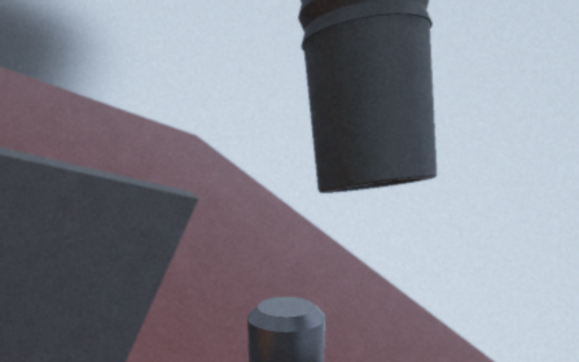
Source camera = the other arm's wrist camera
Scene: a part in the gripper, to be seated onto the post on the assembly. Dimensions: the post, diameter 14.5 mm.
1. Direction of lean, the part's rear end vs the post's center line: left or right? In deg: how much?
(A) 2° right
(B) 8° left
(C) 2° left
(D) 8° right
B
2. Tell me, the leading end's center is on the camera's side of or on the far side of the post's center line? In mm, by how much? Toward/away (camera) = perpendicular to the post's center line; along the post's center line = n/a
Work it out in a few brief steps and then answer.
Leading end at (376, 185), post at (286, 306)
Gap along the axis ≈ 22.3 mm
Pushed straight on, it lands at (367, 318)
Its miss has a component of 9.6 px towards the camera
Scale that way ≈ 2.01 px/mm
Offset = 9.6 / 2.01 = 4.8 mm
Answer: camera's side, 4.8 mm
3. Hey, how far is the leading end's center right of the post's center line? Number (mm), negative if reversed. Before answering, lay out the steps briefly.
Leading end at (376, 185), post at (286, 306)
Gap along the axis ≈ 22.3 mm
Pushed straight on, it lands at (367, 318)
Its miss has a component of 81.6 px right
Scale that way ≈ 5.56 px/mm
Offset = 81.6 / 5.56 = 14.7 mm
Answer: 14.7
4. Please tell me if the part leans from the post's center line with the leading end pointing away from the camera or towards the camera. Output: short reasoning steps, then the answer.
If it were straight, the part would be seen about 81° from end-on
It's seen about 93° from end-on
Its rear end leans 93 - 81 = 12° away from the camera, so its leading end points towards the camera
Answer: towards
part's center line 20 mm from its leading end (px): (366, 44)
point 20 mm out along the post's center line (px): (286, 194)
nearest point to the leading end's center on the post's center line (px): (286, 179)
